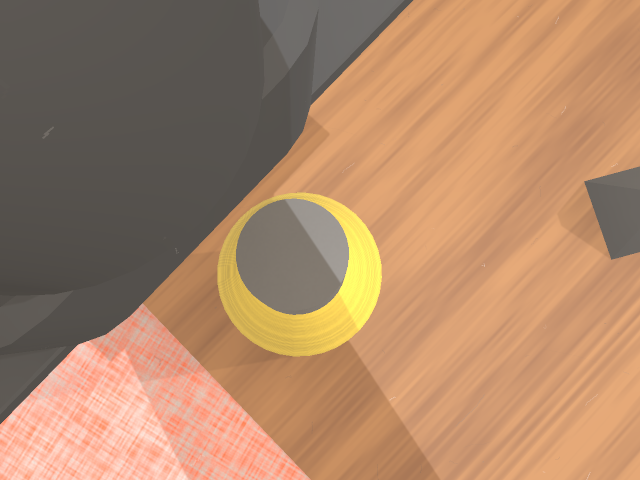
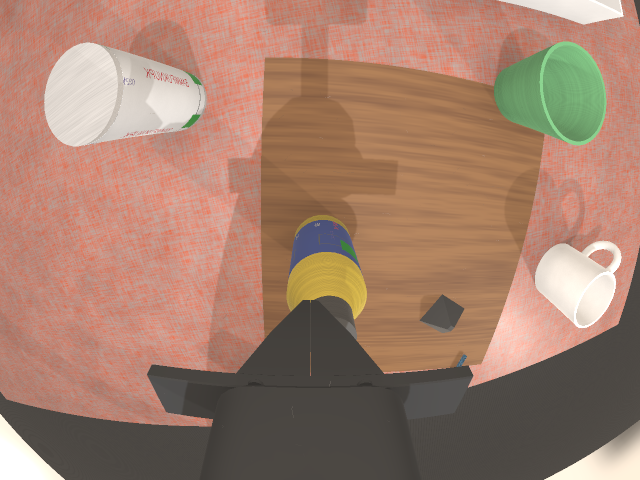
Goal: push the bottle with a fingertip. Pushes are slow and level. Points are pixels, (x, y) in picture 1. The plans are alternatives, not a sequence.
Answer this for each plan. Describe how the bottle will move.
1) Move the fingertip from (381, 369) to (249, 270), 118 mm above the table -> It starts to tip over.
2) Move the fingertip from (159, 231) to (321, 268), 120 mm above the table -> It starts to tip over.
